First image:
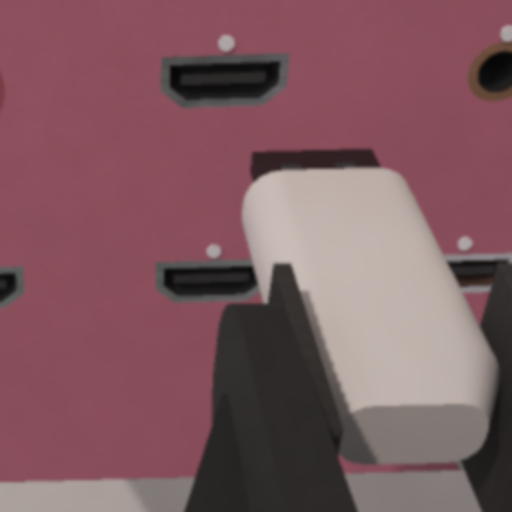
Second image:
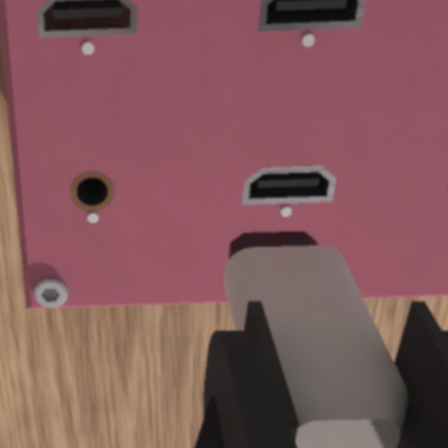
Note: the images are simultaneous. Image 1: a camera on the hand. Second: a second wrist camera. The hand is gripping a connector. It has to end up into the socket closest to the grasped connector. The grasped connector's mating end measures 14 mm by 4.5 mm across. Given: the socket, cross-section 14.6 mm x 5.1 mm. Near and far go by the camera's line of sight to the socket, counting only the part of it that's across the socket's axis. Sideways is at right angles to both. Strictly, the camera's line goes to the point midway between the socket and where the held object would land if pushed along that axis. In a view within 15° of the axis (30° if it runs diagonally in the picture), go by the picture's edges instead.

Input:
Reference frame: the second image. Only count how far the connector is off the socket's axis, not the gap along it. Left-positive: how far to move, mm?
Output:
-6.2 mm
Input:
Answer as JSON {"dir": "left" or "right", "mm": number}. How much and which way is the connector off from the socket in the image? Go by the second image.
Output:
{"dir": "left", "mm": 6.2}
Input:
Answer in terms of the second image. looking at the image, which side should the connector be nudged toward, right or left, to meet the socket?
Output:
right
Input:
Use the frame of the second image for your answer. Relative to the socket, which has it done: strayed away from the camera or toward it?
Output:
toward
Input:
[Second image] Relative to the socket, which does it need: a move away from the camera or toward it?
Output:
away
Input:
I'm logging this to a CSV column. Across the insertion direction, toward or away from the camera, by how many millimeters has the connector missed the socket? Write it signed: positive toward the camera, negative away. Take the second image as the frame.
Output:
4.1
